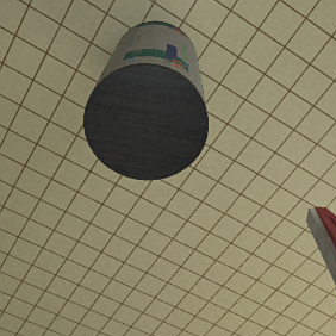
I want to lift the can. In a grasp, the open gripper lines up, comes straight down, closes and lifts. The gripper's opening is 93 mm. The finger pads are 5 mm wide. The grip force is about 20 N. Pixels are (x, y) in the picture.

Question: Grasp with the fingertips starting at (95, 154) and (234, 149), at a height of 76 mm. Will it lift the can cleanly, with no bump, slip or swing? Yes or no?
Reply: No
